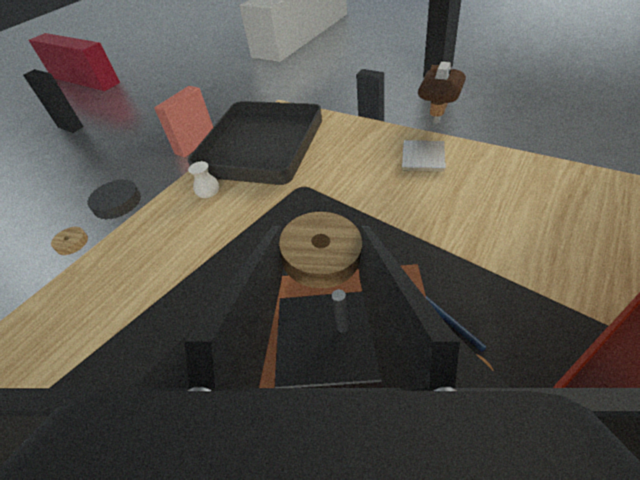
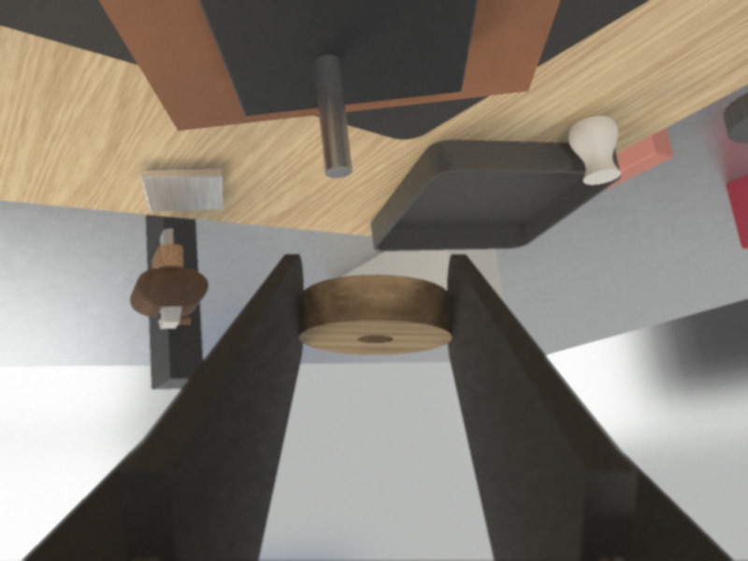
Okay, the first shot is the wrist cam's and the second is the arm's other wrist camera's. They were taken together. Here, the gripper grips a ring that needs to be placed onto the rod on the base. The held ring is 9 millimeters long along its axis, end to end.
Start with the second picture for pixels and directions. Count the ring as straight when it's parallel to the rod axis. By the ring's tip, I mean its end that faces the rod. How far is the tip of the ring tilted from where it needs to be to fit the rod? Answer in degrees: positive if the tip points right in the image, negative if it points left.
+6°
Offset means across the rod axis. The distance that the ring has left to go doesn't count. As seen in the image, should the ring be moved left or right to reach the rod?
Left
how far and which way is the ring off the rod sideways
5.0 mm right
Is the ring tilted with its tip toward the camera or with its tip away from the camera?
It's tilted 2° with its tip away from the camera.
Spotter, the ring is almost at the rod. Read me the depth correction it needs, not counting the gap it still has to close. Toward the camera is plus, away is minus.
-1.5 mm
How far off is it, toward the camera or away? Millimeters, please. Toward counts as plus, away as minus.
+1.5 mm
